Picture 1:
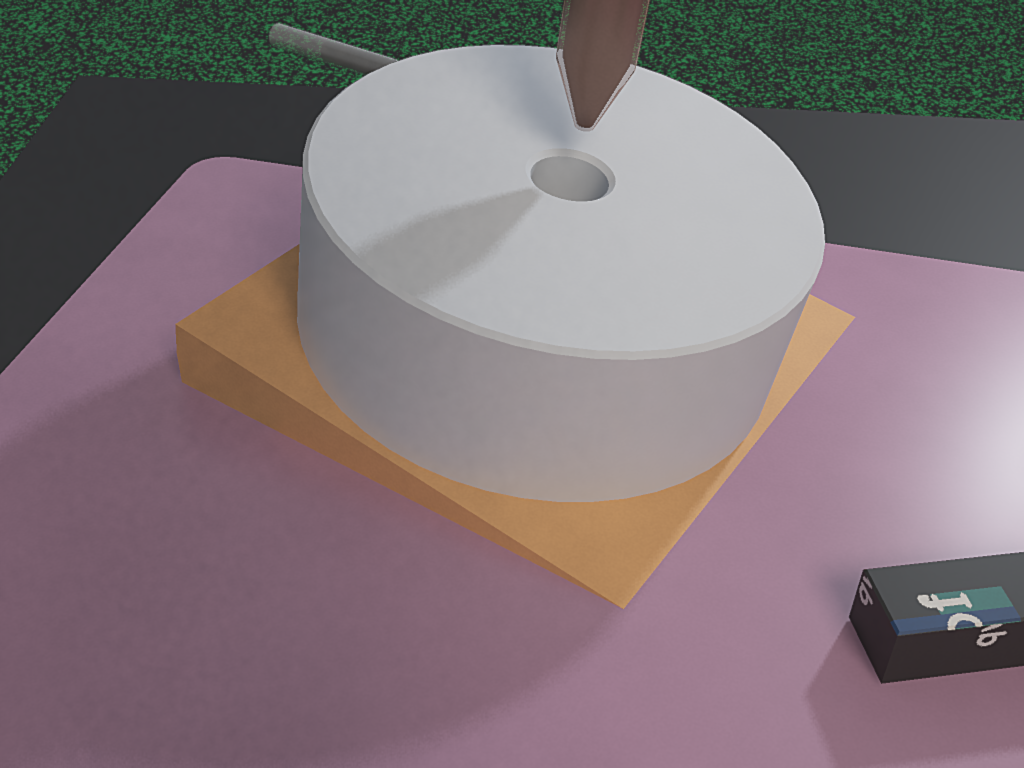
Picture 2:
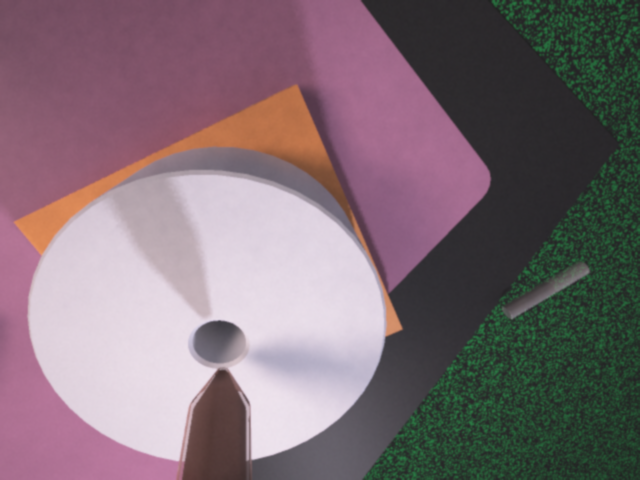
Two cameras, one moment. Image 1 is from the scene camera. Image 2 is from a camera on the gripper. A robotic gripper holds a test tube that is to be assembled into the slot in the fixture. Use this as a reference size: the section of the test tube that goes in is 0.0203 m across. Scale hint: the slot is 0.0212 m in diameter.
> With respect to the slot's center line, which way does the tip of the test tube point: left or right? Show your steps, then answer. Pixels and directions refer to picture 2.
Tip at [222, 372]
30 mm back along its center line: [217, 441]
If it were straight, that would be at [210, 442]
The difference has a component of 6.5 px right
At about 3.37 px/mm, that's 6.5 / 3.37 = 1.9 mm
Its back end leans asin(1.9 / 30) = 4° that way, so its tip points left
=> left
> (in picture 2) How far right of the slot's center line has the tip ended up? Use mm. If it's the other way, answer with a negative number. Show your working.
Tip at [222, 372], slot at [219, 344]
Gap along the axis ≈ 12.3 mm
Pushed straight in, it lands at [226, 351]
Its miss has a component of 8.5 px right
Scale that way ≈ 2.54 px/mm
Offset = 8.5 / 2.54 = 3.3 mm
=> 3.3
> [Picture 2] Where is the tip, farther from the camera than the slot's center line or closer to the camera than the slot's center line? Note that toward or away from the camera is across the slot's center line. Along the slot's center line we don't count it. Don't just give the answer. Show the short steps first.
Picture 2: tip at [222, 372], slot at [219, 344]
Picture 1: tip at [584, 126], slot at [570, 174]
Let g be the gap along the axis, d the offset away from picture 2's camera, and s the offset to the right in picture 2
s ≈ 3.4 mm
In picture 2 it looks 9.6 mm out along the axis: 0.62 g + 0.79 d - 0.01 s = 9.6
In picture 1 it looks 0.8 mm across the axis (right is positive): 0.89 d - 0.45 s = 0.8
Solving: g = 12.2 mm, d = 2.6 mm
=> farther
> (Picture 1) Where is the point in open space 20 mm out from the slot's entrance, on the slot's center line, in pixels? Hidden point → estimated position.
[585, 108]
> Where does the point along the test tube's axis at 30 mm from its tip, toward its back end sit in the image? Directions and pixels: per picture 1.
[603, 16]
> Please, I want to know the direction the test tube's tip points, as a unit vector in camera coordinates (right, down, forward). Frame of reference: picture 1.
[-0.12, 0.76, 0.64]
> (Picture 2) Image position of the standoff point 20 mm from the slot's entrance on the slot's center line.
[211, 380]
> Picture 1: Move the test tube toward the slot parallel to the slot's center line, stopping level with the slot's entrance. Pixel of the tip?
[575, 166]
